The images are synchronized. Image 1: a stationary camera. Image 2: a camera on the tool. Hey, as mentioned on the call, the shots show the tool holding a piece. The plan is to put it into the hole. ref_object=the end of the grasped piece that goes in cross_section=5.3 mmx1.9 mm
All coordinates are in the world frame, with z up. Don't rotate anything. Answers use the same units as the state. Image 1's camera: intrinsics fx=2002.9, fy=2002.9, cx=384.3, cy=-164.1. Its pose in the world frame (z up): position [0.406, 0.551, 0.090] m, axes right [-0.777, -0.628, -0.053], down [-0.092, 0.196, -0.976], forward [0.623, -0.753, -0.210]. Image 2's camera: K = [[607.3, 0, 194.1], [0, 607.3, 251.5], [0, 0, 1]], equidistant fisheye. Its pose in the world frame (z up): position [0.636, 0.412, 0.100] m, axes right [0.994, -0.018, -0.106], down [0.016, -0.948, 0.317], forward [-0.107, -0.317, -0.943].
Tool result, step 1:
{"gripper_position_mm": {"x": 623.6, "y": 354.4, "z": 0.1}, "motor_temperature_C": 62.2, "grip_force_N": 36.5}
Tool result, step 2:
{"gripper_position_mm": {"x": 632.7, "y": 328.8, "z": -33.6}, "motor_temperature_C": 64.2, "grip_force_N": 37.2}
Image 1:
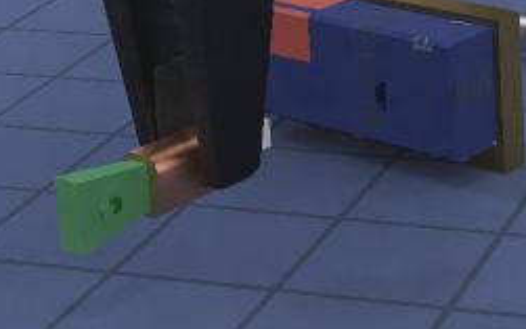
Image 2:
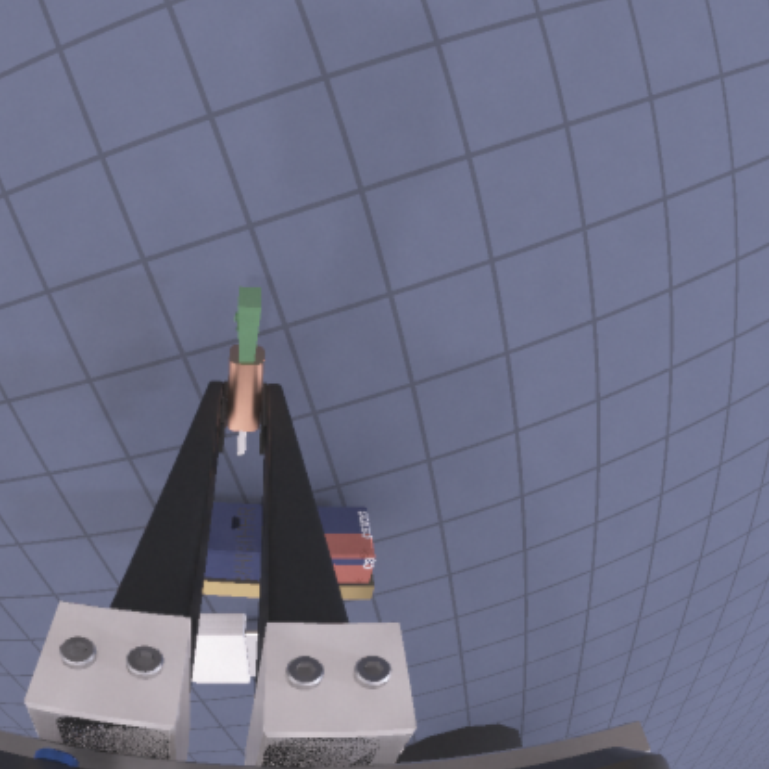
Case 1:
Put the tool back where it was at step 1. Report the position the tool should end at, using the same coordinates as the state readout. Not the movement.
{"x": 623.6, "y": 354.4, "z": 0.1}

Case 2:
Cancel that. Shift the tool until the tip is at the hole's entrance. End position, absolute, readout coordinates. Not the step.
{"x": 631.6, "y": 298.9, "z": -36.3}
